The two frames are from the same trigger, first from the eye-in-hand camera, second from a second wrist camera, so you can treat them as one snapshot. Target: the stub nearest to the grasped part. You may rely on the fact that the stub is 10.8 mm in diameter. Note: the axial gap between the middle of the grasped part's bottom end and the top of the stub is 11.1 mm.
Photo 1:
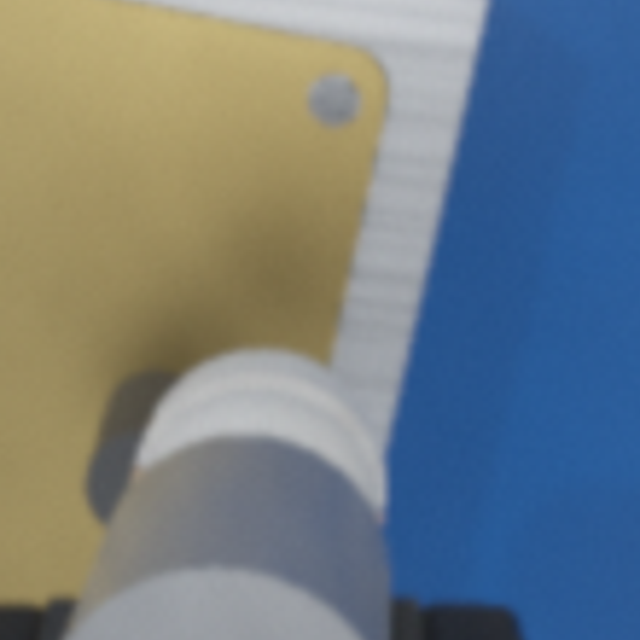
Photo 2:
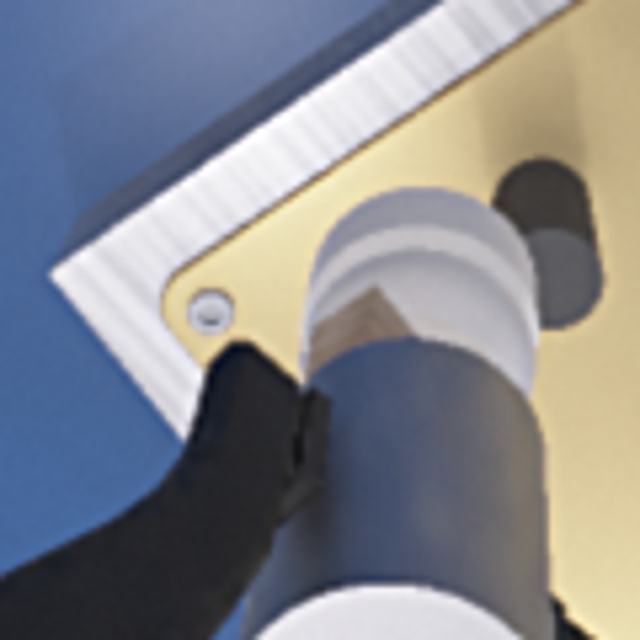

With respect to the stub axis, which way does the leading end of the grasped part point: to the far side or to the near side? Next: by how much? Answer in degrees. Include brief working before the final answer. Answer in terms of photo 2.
Leading end at (422, 289)
50 mm back along its center line: (401, 593)
If it were straight, that would be at (412, 556)
The difference has a component of 37.5 px to the far side
At about 12.65 px/mm, that's 37.5 / 12.65 = 3.0 mm
Its tail end leans asin(3.0 / 50) = 3° that way, so its leading end points to the near side
Answer: Near side, 3°
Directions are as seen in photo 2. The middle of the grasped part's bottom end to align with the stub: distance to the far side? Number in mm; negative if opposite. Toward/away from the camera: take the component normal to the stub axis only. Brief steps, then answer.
Photo 2: leading end at (422, 289), stub at (549, 281)
Photo 1: leading end at (262, 466), stub at (141, 487)
Let g be the gap along the axis, d the offset away from photo 2's camera, and s the offset to the right in photo 2
s ≈ -12.1 mm
In photo 2 it looks -0.5 mm out along the axis: 0.37 g + 0.92 d + 0.07 s = -0.5
In photo 1 it looks -3.9 mm out along the axis: 0.32 g - 0.52 d + 0.79 s = -3.9
Solving: g = 11.1 mm, d = -4.1 mm
Answer: 4.1
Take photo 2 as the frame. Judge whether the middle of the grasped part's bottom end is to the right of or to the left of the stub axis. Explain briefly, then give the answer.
Leading end at (422, 289), stub at (549, 281)
Gap along the axis ≈ 11.1 mm
Pushed straight on, it lands at (424, 246)
Its miss has a component of 123.9 px left
Scale that way ≈ 10.23 px/mm
Offset = 123.9 / 10.23 = 12.1 mm
Answer: Left
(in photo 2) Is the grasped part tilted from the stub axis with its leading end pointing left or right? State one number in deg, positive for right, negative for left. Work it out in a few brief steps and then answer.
Leading end at (422, 289)
50 mm back along its center line: (401, 593)
If it were straight, that would be at (412, 556)
The difference has a component of 13.3 px left
At about 14.07 px/mm, that's 13.3 / 14.07 = 0.9 mm
Its tail end leans asin(0.9 / 50) = 1° that way, so its leading end points right
Answer: 1
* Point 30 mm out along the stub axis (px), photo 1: (118, 603)
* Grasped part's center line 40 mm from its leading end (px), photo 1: (238, 607)
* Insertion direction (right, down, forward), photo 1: [0.03, -0.16, 0.99]
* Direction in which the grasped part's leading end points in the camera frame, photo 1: [0.06, -0.11, 0.99]
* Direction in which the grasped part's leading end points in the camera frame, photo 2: [0.03, -0.32, 0.95]
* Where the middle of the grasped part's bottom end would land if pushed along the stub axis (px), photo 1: (264, 430)
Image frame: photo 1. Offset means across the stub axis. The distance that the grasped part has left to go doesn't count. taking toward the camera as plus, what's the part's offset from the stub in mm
+7.1 mm
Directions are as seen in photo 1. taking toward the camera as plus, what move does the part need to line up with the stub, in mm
-7.1 mm
